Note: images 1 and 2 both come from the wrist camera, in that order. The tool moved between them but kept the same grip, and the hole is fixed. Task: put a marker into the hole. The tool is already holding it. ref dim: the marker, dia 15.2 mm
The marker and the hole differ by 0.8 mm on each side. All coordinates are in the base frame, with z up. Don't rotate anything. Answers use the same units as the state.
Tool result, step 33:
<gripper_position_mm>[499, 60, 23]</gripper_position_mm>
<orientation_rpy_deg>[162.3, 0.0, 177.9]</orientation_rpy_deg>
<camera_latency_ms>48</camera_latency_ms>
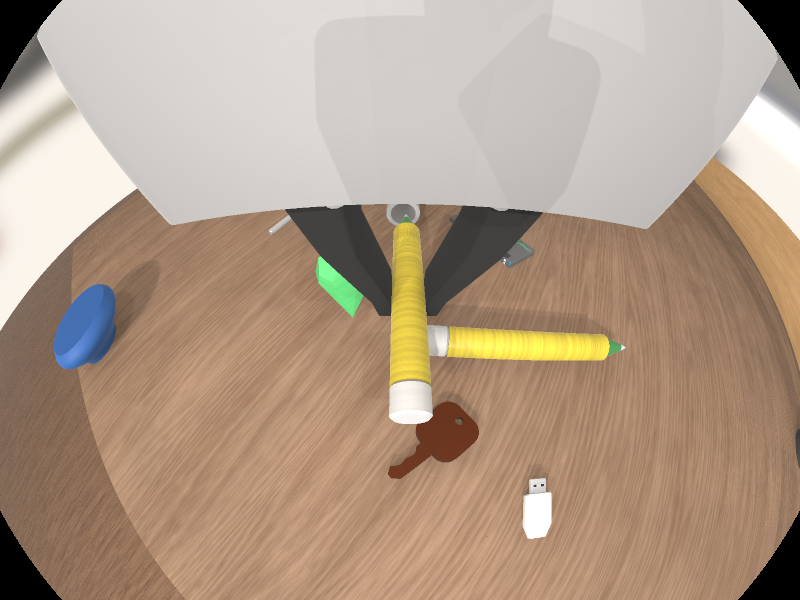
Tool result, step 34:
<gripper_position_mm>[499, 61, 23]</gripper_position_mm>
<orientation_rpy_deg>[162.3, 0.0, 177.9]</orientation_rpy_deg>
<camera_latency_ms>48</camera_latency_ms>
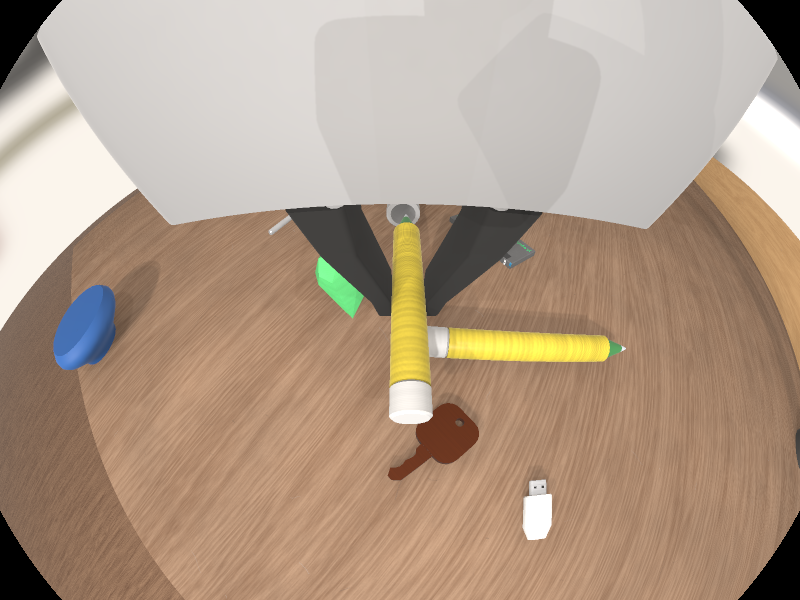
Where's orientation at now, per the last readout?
[162.3, 0.0, 177.9]

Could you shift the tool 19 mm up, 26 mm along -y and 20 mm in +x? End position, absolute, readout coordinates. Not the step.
[519, 35, 42]

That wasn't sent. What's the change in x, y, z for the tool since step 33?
[0, 1, 0]
